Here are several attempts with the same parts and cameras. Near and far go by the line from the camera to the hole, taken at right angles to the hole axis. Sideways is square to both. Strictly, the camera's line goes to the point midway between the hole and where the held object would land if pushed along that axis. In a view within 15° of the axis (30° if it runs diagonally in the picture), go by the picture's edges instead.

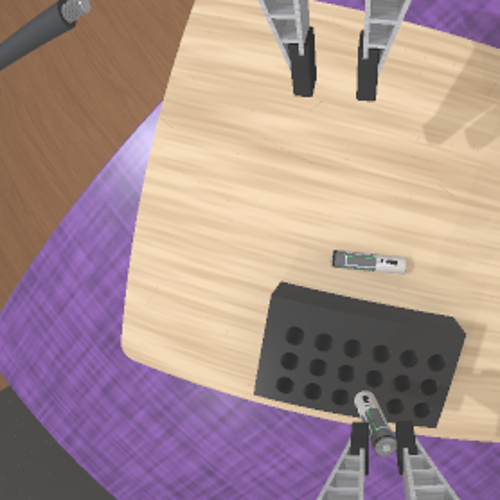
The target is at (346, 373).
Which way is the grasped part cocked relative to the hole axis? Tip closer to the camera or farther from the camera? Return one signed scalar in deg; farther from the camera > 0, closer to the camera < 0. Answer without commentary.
0.1
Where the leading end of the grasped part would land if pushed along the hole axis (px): (362, 375)
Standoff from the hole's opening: 2.9 cm

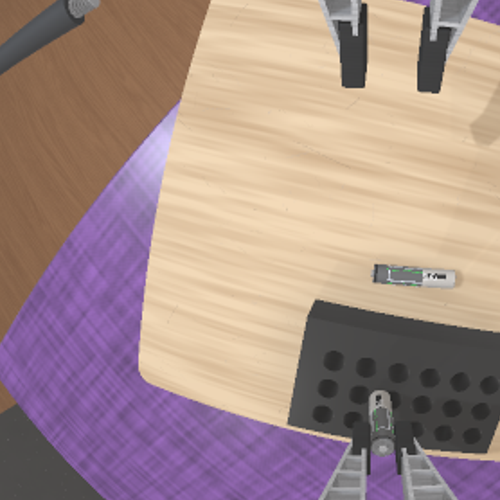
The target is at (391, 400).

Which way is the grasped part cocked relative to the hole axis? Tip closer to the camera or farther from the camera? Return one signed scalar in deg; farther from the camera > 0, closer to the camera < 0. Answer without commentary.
-0.6
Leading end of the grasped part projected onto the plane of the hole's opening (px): (380, 397)
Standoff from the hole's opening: 0.1 cm

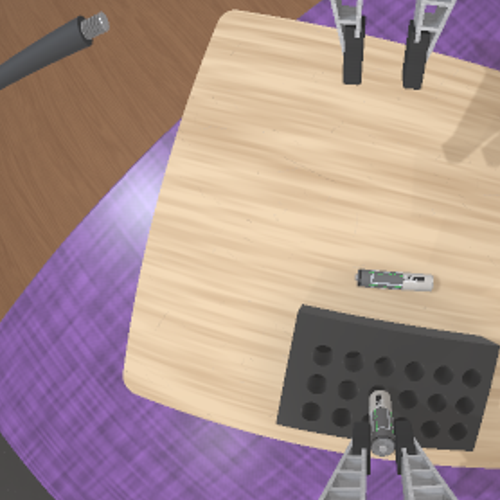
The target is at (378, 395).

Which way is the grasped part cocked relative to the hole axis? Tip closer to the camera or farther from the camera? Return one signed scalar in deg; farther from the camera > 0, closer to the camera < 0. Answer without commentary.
-8.3
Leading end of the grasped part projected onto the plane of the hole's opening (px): (378, 392)

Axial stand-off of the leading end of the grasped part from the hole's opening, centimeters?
Hard to tell at this size: probably 0 to 2 cm. A closer look would settle it.

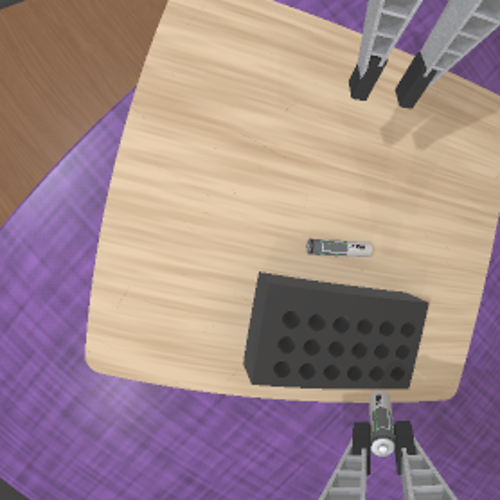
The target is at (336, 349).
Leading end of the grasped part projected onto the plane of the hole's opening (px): (336, 356)
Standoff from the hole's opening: 6.1 cm

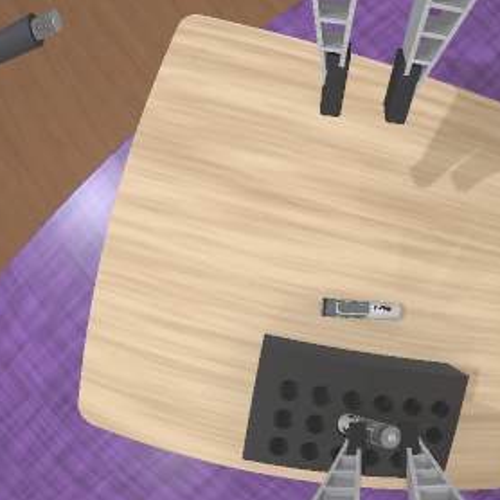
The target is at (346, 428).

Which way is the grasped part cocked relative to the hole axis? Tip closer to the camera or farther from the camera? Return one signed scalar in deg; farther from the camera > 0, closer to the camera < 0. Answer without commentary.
7.1
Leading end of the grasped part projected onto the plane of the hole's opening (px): (346, 420)
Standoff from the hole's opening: 0.4 cm

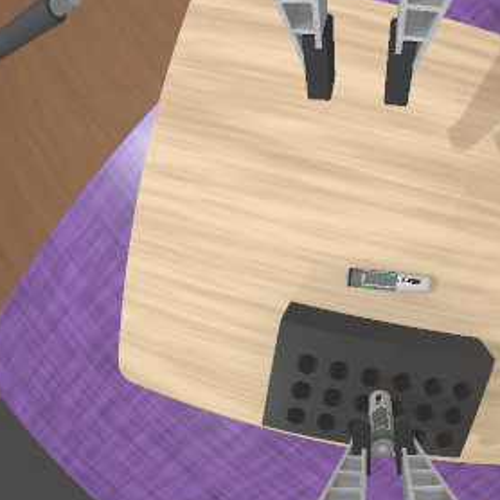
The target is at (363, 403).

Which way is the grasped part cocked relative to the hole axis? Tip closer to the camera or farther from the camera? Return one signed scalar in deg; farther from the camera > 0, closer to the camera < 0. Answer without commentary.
0.6
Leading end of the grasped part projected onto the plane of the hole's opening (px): (379, 395)
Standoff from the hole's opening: 0.3 cm

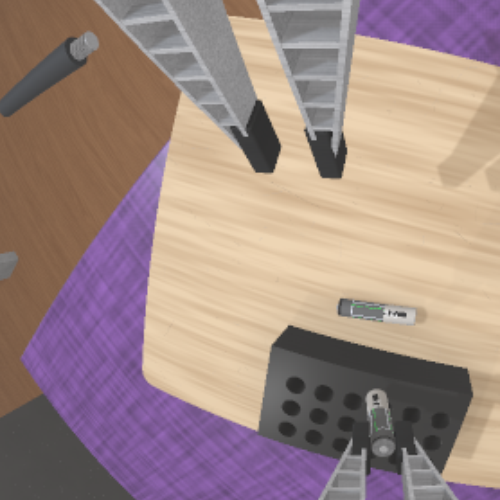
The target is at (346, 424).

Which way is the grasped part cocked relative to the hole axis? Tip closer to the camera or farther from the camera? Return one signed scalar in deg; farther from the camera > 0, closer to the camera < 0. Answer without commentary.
2.8
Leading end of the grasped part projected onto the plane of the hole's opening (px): (378, 387)
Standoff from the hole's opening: 1.1 cm

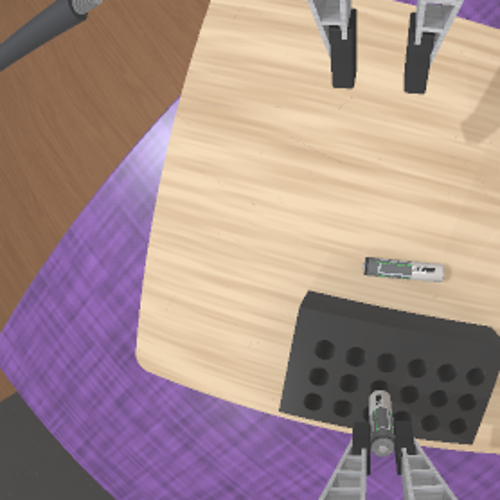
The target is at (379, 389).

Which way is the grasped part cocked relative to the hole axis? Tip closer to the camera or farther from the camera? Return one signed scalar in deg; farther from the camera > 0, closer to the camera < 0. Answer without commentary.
0.0
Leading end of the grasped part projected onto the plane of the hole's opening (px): (379, 389)
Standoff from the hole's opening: 1.0 cm
